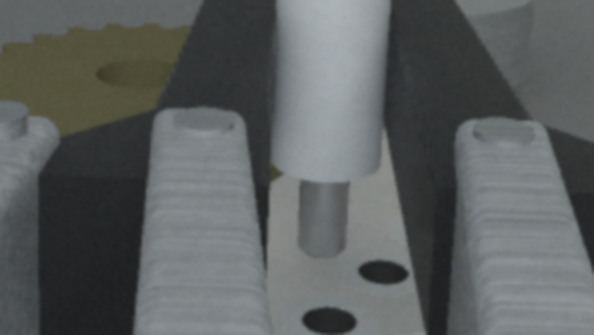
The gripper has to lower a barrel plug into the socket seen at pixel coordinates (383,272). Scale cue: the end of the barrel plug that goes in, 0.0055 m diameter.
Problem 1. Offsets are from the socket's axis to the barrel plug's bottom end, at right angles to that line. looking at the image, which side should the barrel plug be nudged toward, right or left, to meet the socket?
right
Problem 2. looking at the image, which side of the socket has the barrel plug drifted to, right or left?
left
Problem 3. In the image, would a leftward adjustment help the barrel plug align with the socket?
No
